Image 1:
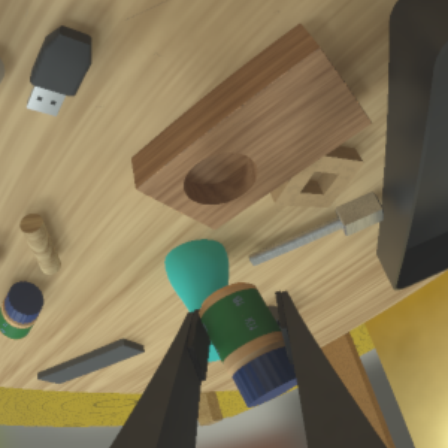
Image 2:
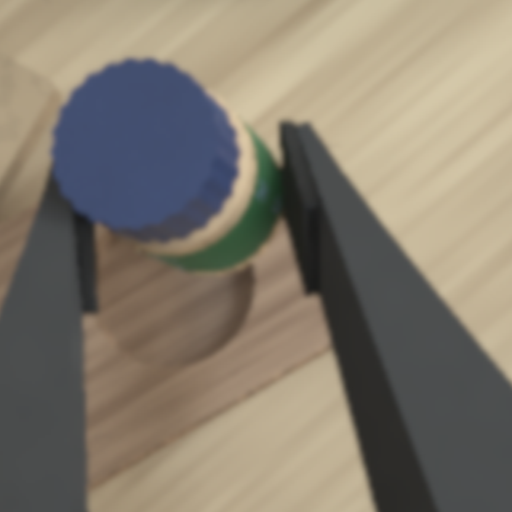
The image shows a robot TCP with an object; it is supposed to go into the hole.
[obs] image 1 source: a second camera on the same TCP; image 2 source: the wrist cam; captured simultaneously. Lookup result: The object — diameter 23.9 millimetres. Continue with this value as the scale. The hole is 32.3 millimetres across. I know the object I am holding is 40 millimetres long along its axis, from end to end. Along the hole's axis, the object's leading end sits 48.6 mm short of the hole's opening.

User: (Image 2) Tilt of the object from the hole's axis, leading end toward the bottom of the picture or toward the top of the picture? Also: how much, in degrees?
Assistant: down, 2°

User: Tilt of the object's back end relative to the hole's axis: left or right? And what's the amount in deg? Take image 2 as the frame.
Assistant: left, 11°

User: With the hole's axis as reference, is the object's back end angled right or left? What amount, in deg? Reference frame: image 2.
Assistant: left, 11°

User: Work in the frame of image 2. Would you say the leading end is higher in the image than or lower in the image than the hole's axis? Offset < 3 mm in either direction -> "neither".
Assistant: higher

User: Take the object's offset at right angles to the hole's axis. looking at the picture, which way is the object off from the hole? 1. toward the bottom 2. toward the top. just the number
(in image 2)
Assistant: 2
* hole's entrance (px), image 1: x=221, y=180
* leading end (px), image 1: x=225, y=297
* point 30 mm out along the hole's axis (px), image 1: x=240, y=238
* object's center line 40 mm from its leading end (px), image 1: x=277, y=391
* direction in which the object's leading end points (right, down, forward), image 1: [-0.45, -0.73, 0.51]
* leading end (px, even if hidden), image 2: x=213, y=201
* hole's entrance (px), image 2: x=170, y=281
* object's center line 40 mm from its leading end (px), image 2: x=133, y=142
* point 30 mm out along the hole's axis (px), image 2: x=151, y=263
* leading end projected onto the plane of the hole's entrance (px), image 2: x=232, y=242
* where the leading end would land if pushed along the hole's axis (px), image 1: x=197, y=198

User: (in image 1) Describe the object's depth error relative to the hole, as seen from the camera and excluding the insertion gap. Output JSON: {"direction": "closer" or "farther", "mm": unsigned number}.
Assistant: {"direction": "farther", "mm": 7.2}
